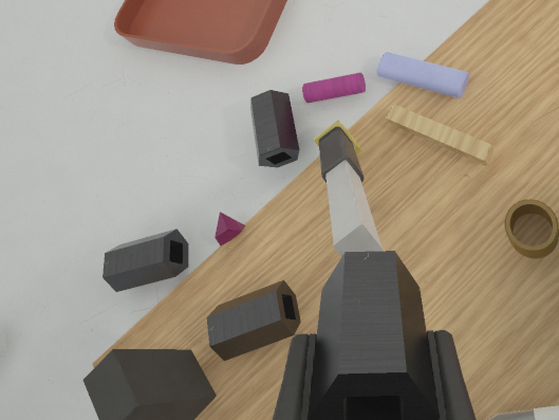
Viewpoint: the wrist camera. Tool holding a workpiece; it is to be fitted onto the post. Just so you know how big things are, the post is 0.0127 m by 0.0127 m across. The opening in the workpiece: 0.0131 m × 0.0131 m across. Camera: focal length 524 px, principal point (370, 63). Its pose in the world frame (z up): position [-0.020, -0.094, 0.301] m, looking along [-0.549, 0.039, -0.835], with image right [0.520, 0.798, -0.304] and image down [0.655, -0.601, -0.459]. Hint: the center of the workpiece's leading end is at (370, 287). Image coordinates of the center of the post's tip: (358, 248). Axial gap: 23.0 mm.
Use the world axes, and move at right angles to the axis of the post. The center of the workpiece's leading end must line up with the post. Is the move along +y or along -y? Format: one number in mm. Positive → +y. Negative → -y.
-0.1
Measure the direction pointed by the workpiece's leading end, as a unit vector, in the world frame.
[-0.71, 0.18, -0.68]
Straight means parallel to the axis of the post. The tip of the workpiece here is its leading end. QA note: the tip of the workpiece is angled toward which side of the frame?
Right
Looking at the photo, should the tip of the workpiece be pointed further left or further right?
It should be pointed further left.
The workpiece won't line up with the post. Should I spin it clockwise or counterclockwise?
Spin it 35° counterclockwise.
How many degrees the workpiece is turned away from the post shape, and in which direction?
35° clockwise
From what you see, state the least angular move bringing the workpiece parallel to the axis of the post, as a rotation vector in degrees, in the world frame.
[-8, -4, 7]
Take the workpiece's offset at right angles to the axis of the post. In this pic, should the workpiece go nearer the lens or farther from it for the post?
Nearer
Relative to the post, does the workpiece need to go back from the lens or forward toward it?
Forward toward the lens, 2.0 mm.
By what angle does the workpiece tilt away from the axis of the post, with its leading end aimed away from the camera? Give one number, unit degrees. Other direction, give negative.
-8
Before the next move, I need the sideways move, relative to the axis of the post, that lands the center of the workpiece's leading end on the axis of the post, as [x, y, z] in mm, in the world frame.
[-1.7, -0.1, 1.5]
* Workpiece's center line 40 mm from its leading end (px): (373, 406)
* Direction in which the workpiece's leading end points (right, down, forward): [-0.02, -0.26, 0.96]
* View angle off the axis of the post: 25°
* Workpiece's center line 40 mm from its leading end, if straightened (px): (391, 379)
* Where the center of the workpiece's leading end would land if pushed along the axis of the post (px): (362, 253)
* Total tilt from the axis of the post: 11°
